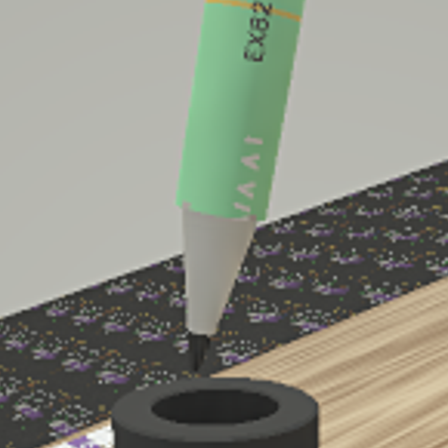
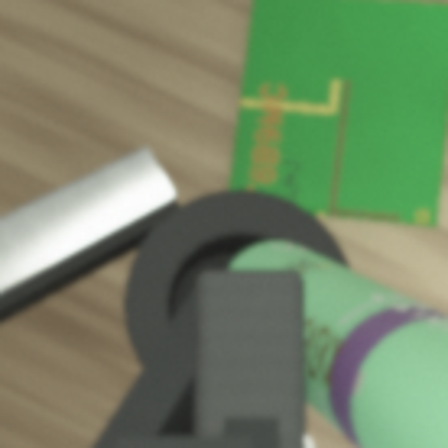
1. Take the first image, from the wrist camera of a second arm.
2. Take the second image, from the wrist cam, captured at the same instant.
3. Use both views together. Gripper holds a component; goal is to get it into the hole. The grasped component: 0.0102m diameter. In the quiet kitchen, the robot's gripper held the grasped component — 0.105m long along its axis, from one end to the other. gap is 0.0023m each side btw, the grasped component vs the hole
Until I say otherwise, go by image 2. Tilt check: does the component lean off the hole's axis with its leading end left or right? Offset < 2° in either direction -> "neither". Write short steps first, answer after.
Leading end at [243, 276]
50 mm back along its center line: [355, 350]
If it were straight, that would be at [268, 249]
The difference has a component of 88.5 px right
At about 14.04 px/mm, that's 88.5 / 14.04 = 6.3 mm
Its tail end leans asin(6.3 / 50) = 7° that way, so its leading end points left
Answer: left
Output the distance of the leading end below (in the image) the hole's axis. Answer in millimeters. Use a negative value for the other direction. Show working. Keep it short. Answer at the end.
Leading end at [243, 276], hole at [240, 305]
Gap along the axis ≈ 3.8 mm
Pushed straight in, it lands at [242, 277]
Its miss has a component of 27.5 px up in the image
Scale that way ≈ 9.63 px/mm
Offset = 27.5 / 9.63 = 2.9 mm
Answer: -2.9
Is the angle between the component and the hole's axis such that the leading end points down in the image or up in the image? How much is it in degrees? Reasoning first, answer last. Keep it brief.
Leading end at [243, 276]
50 mm back along its center line: [355, 350]
If it were straight, that would be at [268, 249]
The difference has a component of 101.2 px down in the image
At about 13.99 px/mm, that's 101.2 / 13.99 = 7.2 mm
Its tail end leans asin(7.2 / 50) = 8° that way, so its leading end points up in the image
Answer: 8° up
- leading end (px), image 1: [194, 369]
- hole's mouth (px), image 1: [215, 404]
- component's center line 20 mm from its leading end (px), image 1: [223, 196]
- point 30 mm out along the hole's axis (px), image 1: [207, 134]
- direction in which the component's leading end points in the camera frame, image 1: [-0.19, 0.92, 0.33]
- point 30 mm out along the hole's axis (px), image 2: [252, 297]
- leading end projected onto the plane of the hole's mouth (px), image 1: [195, 400]
